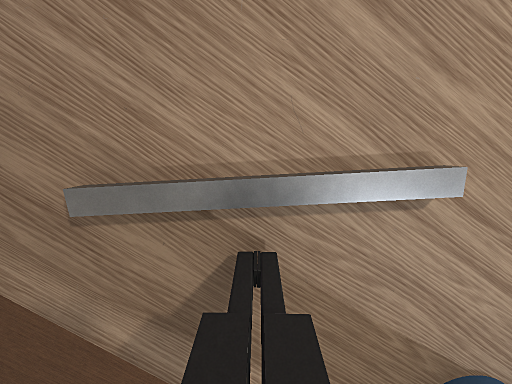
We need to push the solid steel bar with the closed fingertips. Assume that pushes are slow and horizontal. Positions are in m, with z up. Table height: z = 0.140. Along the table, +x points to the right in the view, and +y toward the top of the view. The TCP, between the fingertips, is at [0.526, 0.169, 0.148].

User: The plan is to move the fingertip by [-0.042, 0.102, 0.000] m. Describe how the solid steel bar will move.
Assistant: It slides, and turns clockwise by about 20° (seen from above).

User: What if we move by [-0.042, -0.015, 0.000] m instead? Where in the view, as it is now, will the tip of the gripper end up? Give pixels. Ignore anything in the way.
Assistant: [203, 275]

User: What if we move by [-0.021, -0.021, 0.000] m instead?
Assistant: [231, 282]
